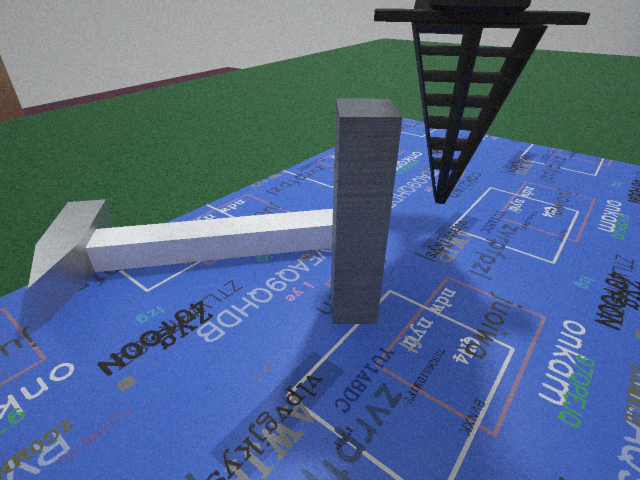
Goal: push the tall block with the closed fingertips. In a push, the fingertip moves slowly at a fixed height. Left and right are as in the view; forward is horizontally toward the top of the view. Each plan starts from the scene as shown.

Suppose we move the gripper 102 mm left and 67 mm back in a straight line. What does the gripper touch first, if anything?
The tall block

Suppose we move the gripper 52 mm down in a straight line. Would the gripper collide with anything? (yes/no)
yes

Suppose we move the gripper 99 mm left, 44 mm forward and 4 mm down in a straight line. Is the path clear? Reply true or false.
true

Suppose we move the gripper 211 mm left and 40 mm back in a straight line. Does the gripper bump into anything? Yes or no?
No

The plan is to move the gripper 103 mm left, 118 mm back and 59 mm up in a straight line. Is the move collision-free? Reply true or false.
false
